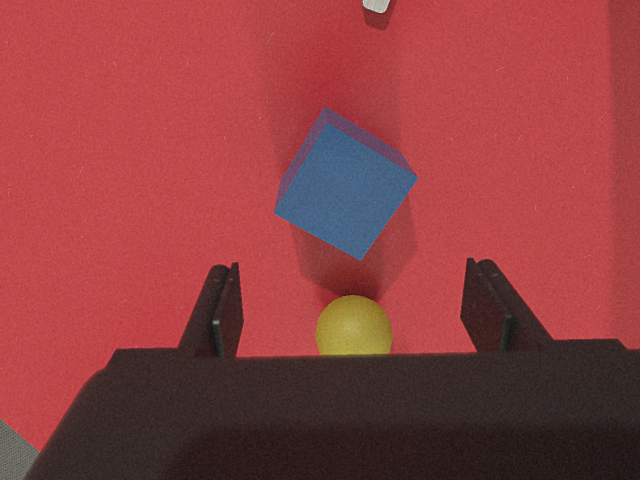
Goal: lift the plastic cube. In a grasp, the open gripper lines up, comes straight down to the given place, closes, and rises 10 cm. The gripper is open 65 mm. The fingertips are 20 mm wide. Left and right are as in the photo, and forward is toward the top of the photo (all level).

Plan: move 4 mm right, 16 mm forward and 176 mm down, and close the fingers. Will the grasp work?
No.

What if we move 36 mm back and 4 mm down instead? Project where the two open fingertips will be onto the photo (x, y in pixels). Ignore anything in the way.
(250, 381) and (446, 377)

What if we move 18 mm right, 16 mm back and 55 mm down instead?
(307, 258) and (465, 255)

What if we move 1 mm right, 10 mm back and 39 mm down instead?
(260, 263) and (433, 260)

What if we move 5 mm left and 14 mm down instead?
(230, 270) and (433, 266)

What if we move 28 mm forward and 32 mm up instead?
(212, 254) and (521, 248)

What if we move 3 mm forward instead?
(240, 282) and (464, 277)

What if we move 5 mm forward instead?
(240, 277) and (464, 273)
